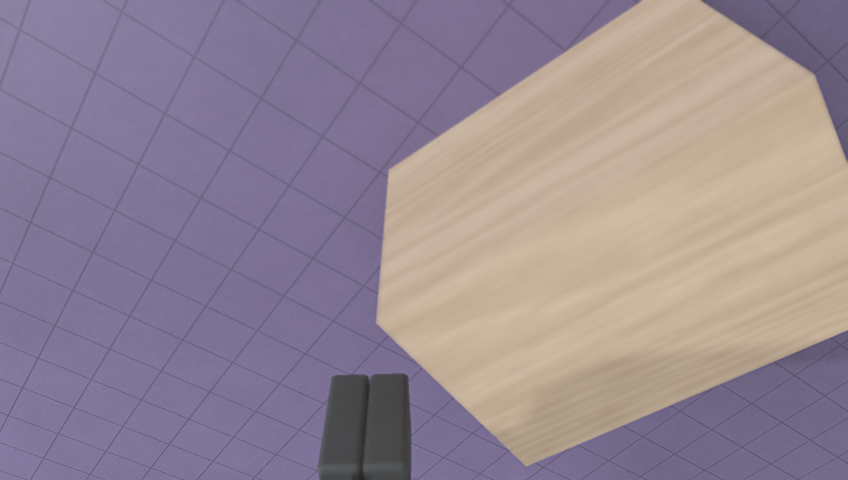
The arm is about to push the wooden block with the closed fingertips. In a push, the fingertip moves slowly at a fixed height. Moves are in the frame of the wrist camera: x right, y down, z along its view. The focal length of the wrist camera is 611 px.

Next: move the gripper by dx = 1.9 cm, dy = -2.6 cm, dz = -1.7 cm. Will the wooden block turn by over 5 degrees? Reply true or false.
true

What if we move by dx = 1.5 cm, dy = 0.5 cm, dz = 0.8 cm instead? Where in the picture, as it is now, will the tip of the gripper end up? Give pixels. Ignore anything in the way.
(458, 419)
